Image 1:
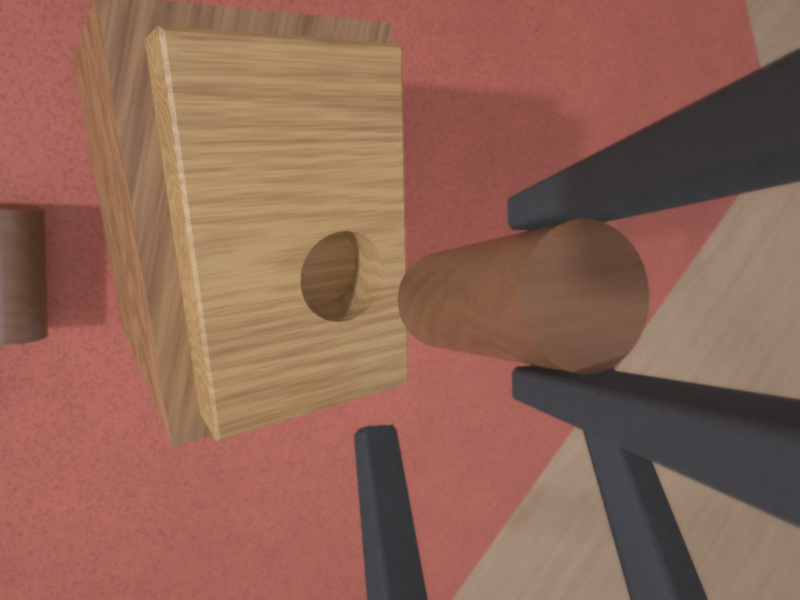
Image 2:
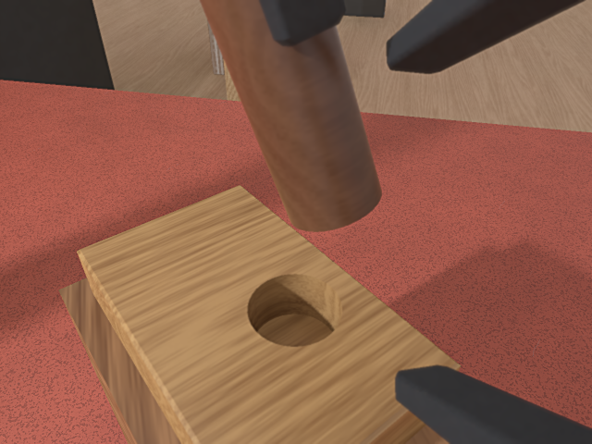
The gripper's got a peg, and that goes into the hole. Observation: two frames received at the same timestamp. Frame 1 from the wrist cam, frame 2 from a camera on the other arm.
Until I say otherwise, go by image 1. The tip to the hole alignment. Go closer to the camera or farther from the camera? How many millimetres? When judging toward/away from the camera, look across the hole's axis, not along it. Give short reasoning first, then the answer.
Image 1: tip at [442, 300], hole at [343, 277]
Image 2: tip at [334, 202], hole at [294, 307]
Let g be the gap along the axis, d the offset away from image 1's camera, and s the offset downward in image 1
s ≈ -4.8 mm
In image 1 it looks 24.8 mm out along the axis: 0.49 g + 0.87 d + 0.03 s = 24.8
In image 2 it looks 25.7 mm out along the axis: 0.66 g + 0.11 d - 0.74 s = 25.7
Solving: g = 31.8 mm, d = 10.8 mm
Answer: Closer, 10.8 mm
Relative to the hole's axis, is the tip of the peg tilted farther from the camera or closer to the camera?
Farther
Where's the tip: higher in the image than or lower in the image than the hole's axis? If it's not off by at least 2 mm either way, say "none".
Higher
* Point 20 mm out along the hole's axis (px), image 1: [378, 293]
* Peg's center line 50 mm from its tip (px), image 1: [566, 296]
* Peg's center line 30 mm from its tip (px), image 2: [295, 89]
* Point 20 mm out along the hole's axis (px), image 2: [294, 254]
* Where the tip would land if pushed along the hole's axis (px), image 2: [328, 290]
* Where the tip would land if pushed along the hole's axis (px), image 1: [379, 274]
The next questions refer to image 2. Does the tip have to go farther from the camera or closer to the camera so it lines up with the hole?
Closer
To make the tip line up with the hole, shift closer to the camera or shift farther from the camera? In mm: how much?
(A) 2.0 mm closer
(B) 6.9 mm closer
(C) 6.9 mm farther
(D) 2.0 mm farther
B
